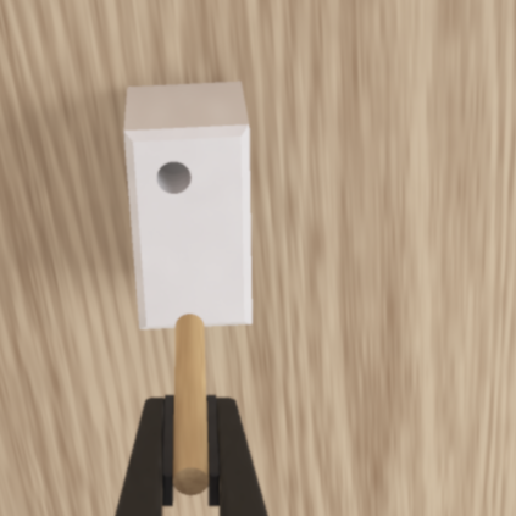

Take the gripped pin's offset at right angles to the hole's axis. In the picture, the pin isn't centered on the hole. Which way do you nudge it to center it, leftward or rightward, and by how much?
Leftward, 2 mm
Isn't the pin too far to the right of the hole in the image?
Yes
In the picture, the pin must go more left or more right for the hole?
More left
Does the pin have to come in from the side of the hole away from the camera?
Yes
